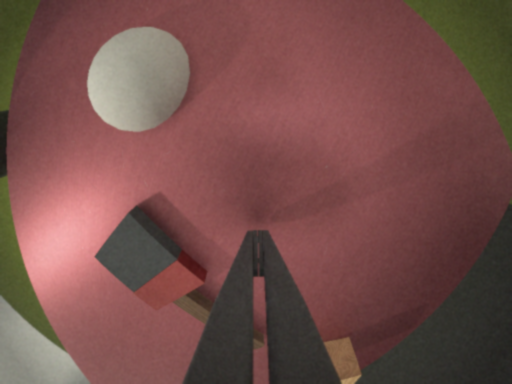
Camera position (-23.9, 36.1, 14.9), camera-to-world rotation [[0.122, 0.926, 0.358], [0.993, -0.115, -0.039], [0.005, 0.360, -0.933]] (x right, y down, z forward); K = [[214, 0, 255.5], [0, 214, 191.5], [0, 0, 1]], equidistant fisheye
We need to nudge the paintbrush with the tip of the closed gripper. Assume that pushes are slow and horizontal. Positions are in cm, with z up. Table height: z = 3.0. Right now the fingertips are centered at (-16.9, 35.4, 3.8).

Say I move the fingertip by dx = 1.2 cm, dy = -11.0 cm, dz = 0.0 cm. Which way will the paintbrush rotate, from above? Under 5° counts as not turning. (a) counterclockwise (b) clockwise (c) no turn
a

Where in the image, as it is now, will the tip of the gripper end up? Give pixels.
(118, 255)
